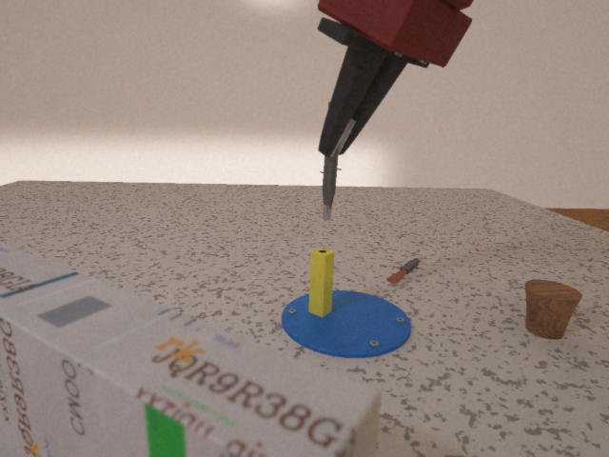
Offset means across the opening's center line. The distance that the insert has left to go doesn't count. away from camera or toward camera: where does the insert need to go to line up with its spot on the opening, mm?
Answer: away from camera, 9.9 mm
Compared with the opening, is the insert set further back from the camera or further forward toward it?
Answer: Further forward
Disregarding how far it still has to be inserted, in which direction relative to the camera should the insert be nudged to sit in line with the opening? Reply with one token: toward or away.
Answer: away
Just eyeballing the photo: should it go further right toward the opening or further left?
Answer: It should go further left.
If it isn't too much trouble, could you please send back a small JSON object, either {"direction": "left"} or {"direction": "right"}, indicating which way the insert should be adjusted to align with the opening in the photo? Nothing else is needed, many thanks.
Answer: {"direction": "left"}
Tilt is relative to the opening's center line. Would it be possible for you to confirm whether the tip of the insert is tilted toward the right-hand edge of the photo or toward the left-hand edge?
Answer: It is tilted toward the left-hand edge.
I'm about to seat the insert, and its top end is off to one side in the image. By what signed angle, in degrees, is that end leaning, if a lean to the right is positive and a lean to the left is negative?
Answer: 1.7°
